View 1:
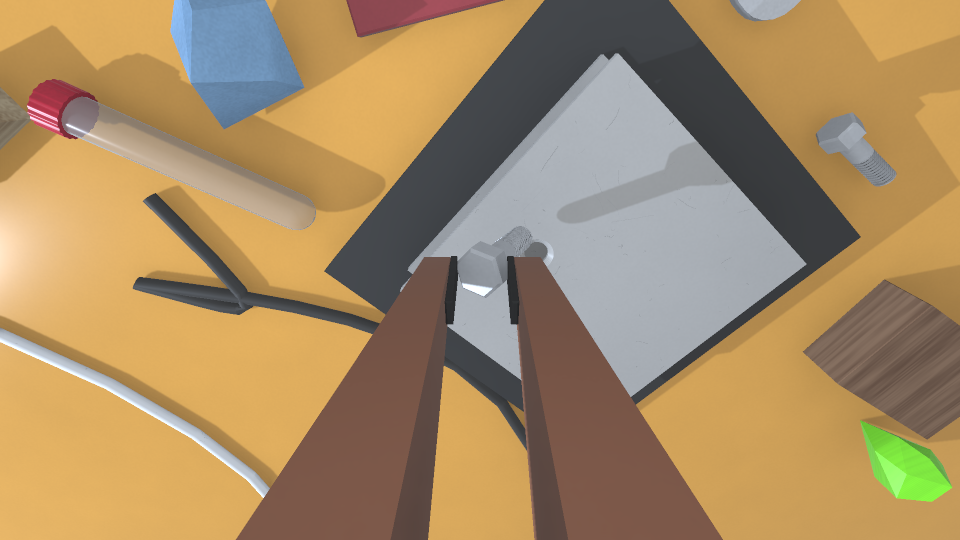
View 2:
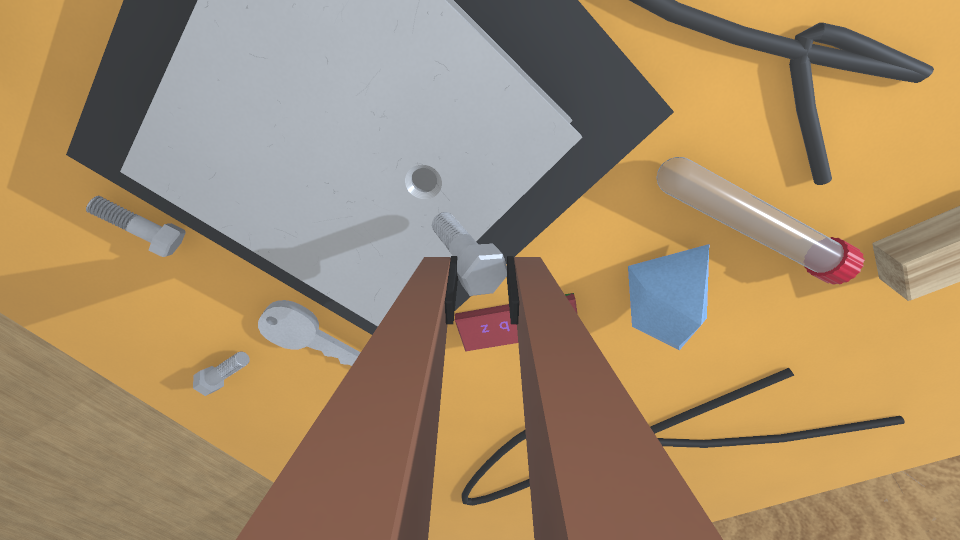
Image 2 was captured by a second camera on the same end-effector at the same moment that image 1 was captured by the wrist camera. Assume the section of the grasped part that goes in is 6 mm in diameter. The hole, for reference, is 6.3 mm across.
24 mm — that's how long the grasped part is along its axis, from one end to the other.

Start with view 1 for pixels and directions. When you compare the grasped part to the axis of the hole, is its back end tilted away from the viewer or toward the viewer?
toward

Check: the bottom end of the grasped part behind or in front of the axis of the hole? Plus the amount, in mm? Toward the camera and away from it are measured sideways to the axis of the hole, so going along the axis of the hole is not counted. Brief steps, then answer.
View 1: tip at (521, 237), hole at (536, 254)
View 2: tip at (442, 222), hole at (423, 182)
Let g be the gap along the axis, d the offset away from view 1's camera, and s the offset to the right in view 1
s ≈ -2.7 mm
In view 1 it looks -5.0 mm out along the axis: 0.42 g + 0.91 d + 0.03 s = -5.0
In view 2 it looks 7.7 mm out along the axis: 0.41 g - 0.75 d + 0.51 s = 7.7
Solving: g = 6.6 mm, d = -8.5 mm
Final answer: 8.5 mm in front

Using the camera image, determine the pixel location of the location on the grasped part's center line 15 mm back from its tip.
(495, 258)

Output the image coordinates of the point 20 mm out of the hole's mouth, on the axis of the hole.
(546, 291)

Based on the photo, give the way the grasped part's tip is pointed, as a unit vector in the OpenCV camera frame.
[0.44, -0.36, 0.82]

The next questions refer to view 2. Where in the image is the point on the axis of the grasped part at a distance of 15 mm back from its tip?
(468, 254)

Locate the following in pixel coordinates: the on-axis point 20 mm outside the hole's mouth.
(412, 221)

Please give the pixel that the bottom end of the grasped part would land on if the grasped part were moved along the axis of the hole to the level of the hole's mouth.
(444, 210)

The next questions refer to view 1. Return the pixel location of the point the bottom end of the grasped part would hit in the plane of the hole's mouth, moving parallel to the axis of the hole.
(519, 228)

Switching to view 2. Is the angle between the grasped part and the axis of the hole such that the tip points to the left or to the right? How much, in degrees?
25 deg left
